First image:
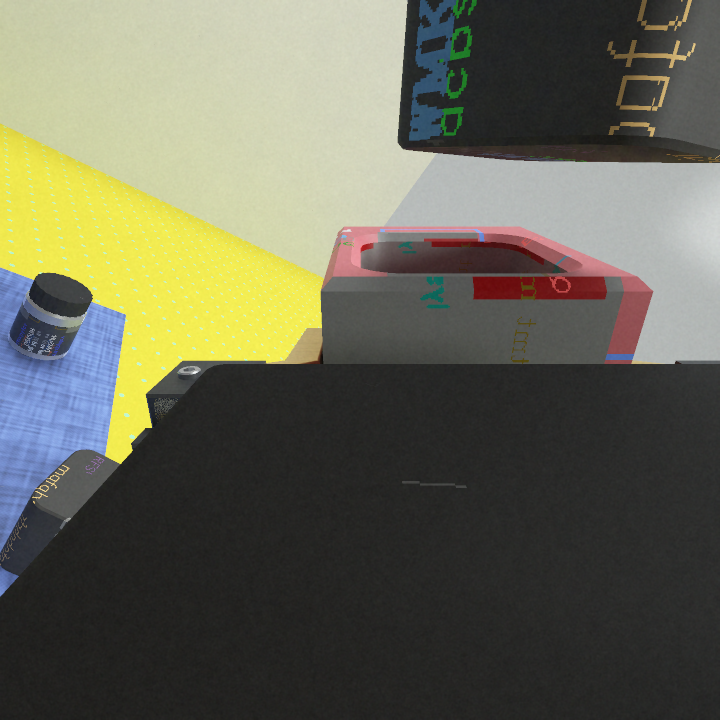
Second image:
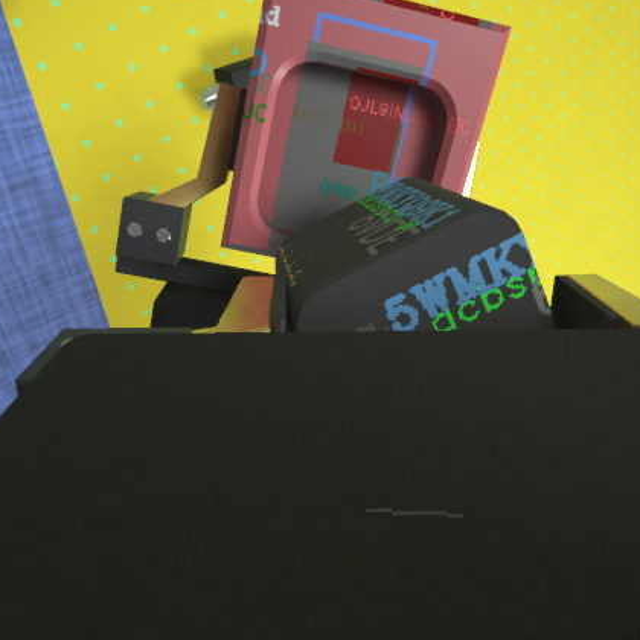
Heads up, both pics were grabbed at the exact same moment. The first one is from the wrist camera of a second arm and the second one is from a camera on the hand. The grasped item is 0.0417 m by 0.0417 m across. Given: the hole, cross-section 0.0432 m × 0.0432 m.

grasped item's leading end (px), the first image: (556, 155)
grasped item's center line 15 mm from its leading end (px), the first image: (579, 43)
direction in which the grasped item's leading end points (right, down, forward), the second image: [-0.11, -0.33, 0.94]
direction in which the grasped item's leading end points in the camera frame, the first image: [-0.05, 0.91, 0.40]

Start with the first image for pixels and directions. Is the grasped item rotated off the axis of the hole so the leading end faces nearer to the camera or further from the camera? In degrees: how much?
nearer, 2°

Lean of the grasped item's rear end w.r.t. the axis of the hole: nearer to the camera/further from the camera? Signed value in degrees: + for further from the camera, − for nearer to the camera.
2
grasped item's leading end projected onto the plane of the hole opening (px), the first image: (534, 274)
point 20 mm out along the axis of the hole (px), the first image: (460, 154)

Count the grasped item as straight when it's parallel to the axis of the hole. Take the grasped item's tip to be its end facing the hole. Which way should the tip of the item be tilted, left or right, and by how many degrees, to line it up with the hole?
Right, 2 degrees

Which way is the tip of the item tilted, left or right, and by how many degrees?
Left, 2 degrees
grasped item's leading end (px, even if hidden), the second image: (380, 285)
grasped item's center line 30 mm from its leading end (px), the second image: (413, 326)
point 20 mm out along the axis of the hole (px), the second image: (363, 173)

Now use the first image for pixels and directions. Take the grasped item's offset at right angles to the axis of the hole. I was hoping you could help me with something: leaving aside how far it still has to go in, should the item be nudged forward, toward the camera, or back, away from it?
back

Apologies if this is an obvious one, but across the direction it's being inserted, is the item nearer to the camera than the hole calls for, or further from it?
nearer

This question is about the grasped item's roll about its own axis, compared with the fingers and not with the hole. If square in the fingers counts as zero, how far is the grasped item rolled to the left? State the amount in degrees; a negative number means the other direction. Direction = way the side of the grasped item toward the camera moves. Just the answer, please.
-26
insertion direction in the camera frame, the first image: [0.00, 0.90, 0.43]
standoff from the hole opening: 19.7 mm
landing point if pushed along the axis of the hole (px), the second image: (367, 265)
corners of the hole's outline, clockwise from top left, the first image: (360, 234), (513, 234), (588, 271), (360, 271)
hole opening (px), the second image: (351, 163)

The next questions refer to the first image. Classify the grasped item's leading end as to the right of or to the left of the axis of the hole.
right
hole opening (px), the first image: (452, 249)

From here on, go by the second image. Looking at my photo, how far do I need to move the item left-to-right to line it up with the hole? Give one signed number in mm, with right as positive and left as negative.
-5.0 mm

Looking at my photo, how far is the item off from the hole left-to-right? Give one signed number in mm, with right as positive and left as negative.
+5.0 mm
